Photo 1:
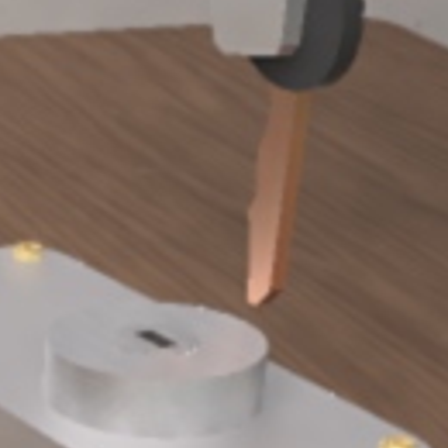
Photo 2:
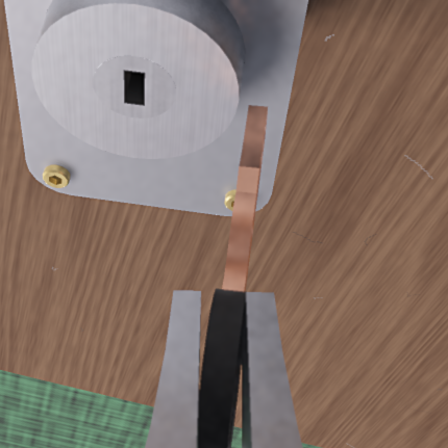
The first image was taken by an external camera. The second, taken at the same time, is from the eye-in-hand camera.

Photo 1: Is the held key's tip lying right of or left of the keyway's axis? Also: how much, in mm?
13.8 mm right
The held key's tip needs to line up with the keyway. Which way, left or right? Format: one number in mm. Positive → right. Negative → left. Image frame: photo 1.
-13.8
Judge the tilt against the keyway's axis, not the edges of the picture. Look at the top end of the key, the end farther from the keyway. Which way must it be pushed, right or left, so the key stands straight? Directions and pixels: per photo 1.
Left
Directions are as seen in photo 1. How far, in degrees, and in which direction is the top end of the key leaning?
3.0° to the right
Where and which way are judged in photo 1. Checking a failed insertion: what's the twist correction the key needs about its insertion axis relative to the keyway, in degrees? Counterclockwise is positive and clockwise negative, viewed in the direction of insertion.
-3.6°
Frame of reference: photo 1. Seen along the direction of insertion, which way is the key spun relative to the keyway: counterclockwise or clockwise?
It's spun counterclockwise.
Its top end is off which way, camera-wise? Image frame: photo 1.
Toward the camera.
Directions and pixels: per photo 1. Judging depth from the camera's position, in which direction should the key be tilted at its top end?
Away from the camera's position
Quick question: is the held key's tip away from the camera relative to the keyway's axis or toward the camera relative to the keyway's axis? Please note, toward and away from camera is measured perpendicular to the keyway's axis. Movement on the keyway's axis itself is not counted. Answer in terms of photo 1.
away
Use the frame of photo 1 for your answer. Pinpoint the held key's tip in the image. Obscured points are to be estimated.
(258, 301)
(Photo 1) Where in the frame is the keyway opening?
(156, 339)
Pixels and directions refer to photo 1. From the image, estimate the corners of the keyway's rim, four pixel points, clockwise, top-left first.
(133, 333), (151, 330), (180, 345), (161, 348)
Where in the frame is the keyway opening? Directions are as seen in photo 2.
(134, 87)
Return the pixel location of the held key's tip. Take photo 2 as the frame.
(258, 110)
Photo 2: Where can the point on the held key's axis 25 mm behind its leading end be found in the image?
(237, 259)
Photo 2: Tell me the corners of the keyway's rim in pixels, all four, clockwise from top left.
(123, 69), (145, 72), (144, 105), (123, 103)
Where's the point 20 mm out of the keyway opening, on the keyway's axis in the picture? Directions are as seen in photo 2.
(109, 192)
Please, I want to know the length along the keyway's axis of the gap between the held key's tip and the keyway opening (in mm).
2.2
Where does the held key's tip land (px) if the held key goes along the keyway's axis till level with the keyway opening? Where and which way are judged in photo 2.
(259, 98)
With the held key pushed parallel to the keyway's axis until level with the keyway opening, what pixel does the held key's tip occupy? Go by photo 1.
(257, 316)
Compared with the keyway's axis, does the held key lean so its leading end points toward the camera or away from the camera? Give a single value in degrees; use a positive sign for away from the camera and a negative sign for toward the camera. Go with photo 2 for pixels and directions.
-4.9
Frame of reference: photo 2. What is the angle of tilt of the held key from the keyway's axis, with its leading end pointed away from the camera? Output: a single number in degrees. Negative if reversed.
-4.9
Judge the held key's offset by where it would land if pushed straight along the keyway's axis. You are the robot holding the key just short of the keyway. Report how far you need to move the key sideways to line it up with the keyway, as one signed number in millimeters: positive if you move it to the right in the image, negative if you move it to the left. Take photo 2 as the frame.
-18.1 mm
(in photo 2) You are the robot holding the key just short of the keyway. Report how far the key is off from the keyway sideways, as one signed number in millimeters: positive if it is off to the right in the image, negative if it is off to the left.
+18.1 mm
